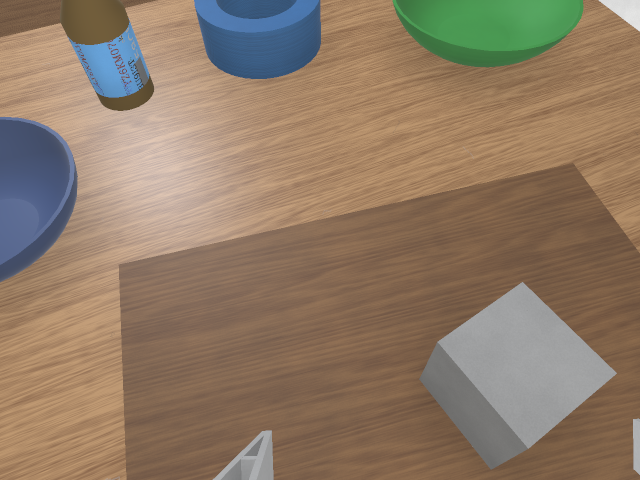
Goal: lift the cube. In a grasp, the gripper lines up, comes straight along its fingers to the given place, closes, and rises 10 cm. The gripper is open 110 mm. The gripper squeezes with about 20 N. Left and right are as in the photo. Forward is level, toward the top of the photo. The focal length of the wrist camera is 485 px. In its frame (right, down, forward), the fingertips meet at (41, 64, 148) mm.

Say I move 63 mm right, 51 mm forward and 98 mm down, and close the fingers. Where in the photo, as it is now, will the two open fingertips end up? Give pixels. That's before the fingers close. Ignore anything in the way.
(415, 383) and (623, 376)

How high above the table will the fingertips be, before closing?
37 mm

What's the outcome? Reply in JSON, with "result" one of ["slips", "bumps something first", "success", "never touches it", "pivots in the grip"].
{"result": "success"}
